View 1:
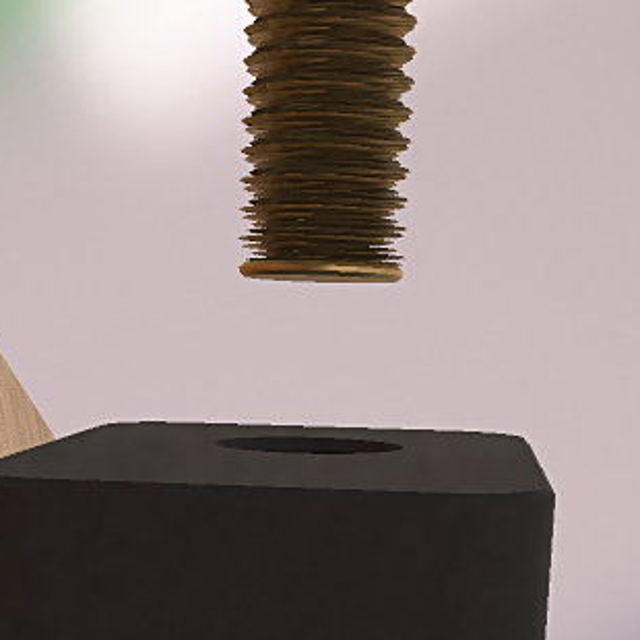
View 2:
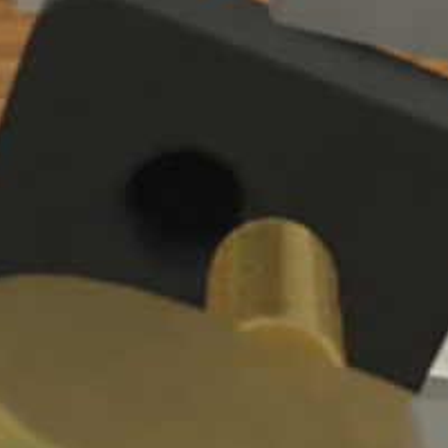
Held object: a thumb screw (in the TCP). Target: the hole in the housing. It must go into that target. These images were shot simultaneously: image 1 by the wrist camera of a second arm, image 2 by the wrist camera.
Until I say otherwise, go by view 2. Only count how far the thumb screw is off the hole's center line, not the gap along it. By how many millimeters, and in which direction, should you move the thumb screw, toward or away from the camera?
1.7 mm toward the camera
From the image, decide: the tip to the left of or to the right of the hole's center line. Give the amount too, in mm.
7.1 mm right
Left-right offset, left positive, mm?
-7.1 mm
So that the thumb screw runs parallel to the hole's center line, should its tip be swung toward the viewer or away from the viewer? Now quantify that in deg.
1.0° toward
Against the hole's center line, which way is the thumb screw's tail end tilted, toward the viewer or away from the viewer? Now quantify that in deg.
1.0° toward
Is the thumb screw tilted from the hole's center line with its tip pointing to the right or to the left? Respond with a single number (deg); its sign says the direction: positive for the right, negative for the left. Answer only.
1.4
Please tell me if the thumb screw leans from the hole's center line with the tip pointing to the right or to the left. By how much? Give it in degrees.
1.4° right
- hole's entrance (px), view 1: (307,444)
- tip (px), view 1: (320,279)
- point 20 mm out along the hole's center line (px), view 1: (317,115)
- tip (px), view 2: (271,276)
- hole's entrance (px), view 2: (183,216)
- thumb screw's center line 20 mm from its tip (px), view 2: (272,373)
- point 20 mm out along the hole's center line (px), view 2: (178,302)
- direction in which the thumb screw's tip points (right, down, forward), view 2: [0.05, -0.44, 0.90]
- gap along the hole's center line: 10.2 mm
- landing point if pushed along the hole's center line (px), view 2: (268,234)
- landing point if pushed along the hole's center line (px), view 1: (315,455)
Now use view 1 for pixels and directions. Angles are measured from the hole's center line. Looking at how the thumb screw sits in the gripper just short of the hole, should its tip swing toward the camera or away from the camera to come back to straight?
Its tip should swing 1.7° away from the camera.
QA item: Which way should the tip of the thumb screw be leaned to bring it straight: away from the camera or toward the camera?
The tip should be leaned 1.7° away from the camera.
